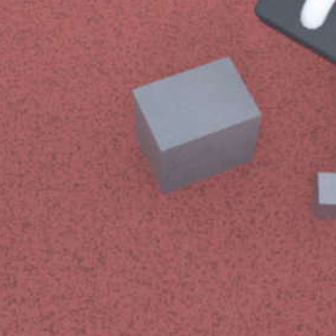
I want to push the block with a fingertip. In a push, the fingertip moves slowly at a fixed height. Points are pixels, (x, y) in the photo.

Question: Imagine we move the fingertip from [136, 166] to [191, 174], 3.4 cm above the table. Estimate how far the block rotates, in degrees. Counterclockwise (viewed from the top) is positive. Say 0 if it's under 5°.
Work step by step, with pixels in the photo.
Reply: In the photo, it goes mostly right.
The center of mass is at [195, 127].
The push's line passes below the center of mass.
Pushing right, below the center of mass, turns it counterclockwise.
Answer: 34
